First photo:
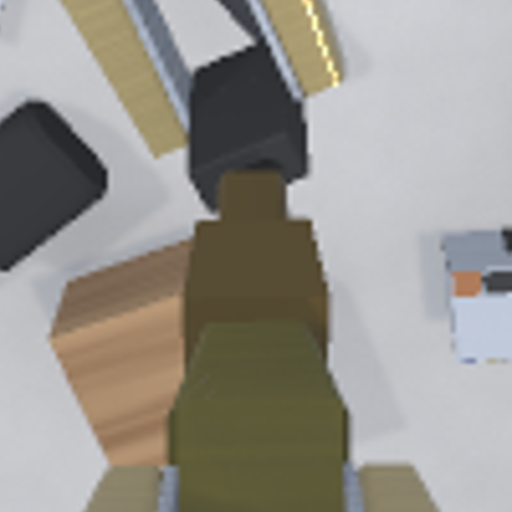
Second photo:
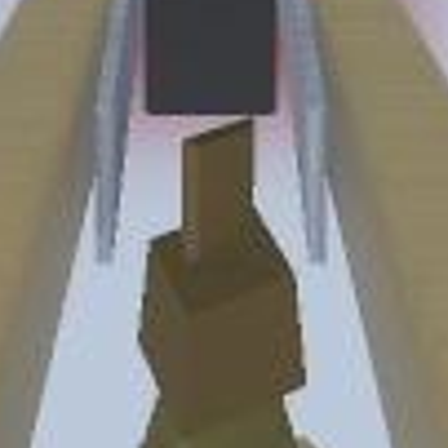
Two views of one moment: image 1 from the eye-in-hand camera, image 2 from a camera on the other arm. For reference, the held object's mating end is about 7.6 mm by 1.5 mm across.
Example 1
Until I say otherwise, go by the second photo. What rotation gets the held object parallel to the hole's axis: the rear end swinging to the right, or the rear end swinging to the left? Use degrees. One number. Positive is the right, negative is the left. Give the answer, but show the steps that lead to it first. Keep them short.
Tip at [222, 132]
30 mm back along its center line: [220, 383]
If it were straight, that would be at [221, 392]
The difference has a component of 1.0 px to the left
At about 9.98 px/mm, that's 1.0 / 9.98 = 0.1 mm
Its rear end leans asin(0.1 / 30) = 0° that way
Answer: 0
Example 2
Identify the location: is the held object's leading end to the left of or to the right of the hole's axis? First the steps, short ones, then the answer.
Tip at [222, 132], hole at [210, 93]
Gap along the axis ≈ 3.0 mm
Pushed straight in, it lands at [222, 104]
Its miss has a component of 11.5 px to the right
Scale that way ≈ 10.5 px/mm
Offset = 11.5 / 10.5 = 1.1 mm
Answer: Right
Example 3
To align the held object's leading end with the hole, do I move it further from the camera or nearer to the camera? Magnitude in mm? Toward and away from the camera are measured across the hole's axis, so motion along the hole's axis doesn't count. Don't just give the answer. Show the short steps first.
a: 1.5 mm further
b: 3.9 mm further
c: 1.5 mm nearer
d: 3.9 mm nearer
The second photo: tip at [222, 132], hole at [210, 93]
The first photo: tip at [251, 176], hole at [247, 175]
Let g be the gap along the axis, d the offset away from the second photo's camera, and s the offset to the right in the second photo
s ≈ 1.1 mm
In the second photo it looks 3.3 mm out along the axis: 0.78 g - 0.63 d = 3.3
In the first photo it looks 0.1 mm out along the axis: 0.54 g + 0.77 d - 0.35 s = 0.1
Solving: g = 3.0 mm, d = -1.5 mm
Answer: a
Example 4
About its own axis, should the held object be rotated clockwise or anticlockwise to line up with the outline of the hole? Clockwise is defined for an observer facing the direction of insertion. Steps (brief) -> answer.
Across its tip, its midline runs from [186, 144] to [256, 120]
Matched to the hole, that would run from [183, 132] to [260, 132]
So it's rolled about 24° clockwise
Answer: Anticlockwise
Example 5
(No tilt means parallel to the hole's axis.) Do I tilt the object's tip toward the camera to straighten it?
No.
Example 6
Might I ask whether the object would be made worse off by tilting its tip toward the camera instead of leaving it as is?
Yes
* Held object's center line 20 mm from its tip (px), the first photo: [254, 294]
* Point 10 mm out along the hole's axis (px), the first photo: [248, 227]
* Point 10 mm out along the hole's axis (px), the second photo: [210, 183]
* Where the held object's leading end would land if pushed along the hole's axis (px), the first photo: [251, 161]
